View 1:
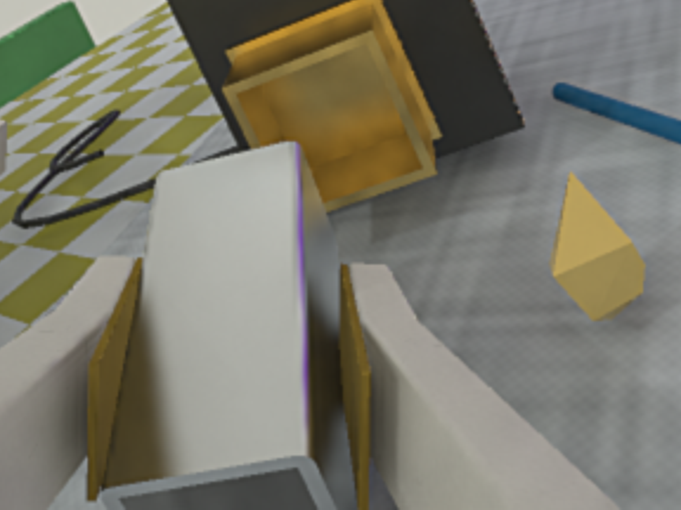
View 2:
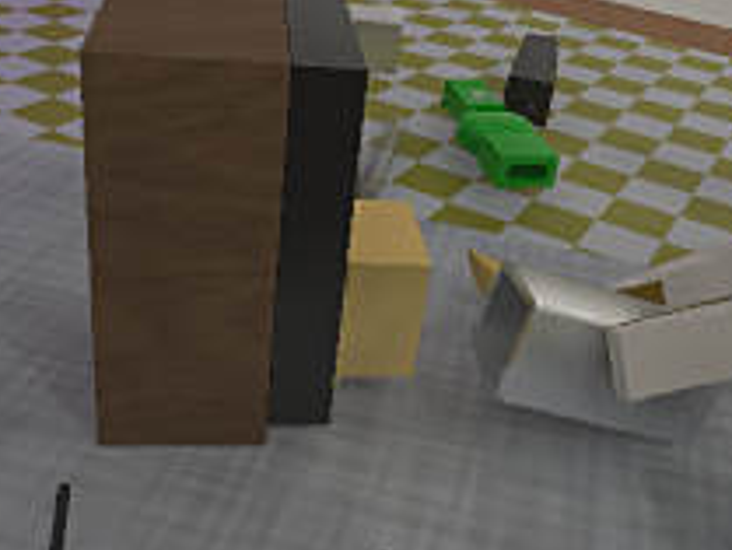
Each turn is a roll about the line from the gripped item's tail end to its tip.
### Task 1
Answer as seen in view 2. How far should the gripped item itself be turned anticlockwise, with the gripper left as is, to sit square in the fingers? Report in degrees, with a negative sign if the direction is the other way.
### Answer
17.9
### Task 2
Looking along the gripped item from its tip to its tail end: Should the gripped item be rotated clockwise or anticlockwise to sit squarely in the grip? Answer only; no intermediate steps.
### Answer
Anticlockwise
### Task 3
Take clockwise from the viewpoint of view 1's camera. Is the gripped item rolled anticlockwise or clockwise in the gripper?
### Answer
Anticlockwise
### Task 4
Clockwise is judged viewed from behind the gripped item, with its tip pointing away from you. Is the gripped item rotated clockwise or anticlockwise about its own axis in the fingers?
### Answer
Anticlockwise
